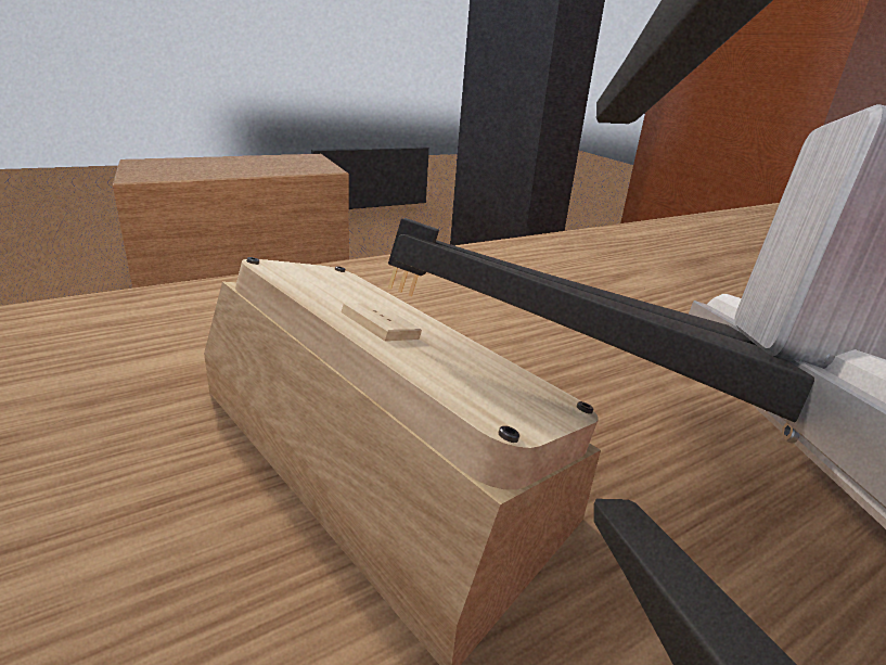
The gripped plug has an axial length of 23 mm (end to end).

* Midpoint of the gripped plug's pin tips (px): (399, 292)
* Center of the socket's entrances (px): (382, 315)
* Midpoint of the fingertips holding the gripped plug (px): (401, 245)
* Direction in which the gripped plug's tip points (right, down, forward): [-0.30, 0.94, 0.17]
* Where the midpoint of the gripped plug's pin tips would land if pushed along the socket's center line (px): (391, 318)

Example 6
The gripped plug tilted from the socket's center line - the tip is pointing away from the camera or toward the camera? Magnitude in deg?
2° away

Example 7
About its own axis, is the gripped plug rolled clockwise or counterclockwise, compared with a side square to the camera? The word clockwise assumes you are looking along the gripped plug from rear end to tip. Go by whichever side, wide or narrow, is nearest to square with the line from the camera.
Clockwise

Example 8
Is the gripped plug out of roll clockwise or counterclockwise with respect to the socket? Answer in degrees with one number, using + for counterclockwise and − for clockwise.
29

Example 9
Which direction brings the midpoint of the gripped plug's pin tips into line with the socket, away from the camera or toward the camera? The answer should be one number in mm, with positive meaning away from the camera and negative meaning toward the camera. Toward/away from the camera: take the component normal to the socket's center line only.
0

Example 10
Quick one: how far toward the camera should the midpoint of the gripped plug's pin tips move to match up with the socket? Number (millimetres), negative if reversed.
0
